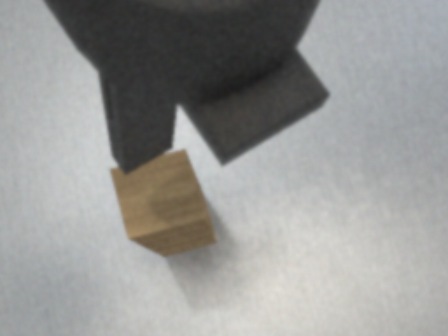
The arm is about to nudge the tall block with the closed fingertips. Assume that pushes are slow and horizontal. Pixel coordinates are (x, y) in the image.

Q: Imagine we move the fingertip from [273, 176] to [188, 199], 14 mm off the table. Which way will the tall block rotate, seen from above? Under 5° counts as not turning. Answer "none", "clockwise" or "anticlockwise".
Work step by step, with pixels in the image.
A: In the image, it goes mostly left.
The center of mass is at [173, 212]. Projected to the push's height, it's at [181, 222].
The push's line passes above the center of mass.
Pushing left, above the center of mass, turns it counterclockwise.
Answer: anticlockwise
